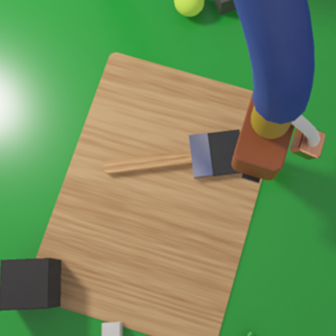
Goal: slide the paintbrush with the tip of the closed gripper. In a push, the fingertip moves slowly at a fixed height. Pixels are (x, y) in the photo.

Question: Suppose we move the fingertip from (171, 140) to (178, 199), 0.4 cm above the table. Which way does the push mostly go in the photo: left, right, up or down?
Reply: down

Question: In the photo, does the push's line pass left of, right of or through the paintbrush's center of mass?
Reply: Left of it

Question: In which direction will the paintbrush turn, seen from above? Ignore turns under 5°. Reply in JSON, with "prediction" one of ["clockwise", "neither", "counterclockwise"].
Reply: {"prediction": "counterclockwise"}
